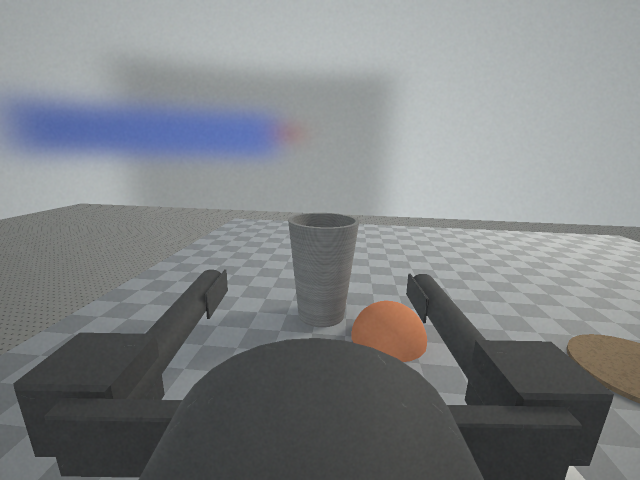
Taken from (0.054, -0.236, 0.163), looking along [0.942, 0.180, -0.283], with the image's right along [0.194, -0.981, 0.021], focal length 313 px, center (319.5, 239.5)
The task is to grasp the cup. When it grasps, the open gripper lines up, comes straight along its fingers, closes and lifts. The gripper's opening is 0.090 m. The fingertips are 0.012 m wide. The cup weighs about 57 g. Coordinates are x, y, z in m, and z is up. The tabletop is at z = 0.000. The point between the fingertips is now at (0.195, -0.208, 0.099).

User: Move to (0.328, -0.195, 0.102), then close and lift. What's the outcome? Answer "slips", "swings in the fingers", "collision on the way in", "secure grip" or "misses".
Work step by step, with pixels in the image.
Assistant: Open fingertips: (283, 218) and (382, 220)
Their height above the table: 0.102 m
Way in: clear.
The fingers overlap it by 0.026 m from their tips.
Width at the pads: 0.061 m
Once gripped, the pads press on it about 20° from head-on.
Weight: about 57 g
Center of mass: (322, 270)
The pads can hold that.
Answer: secure grip
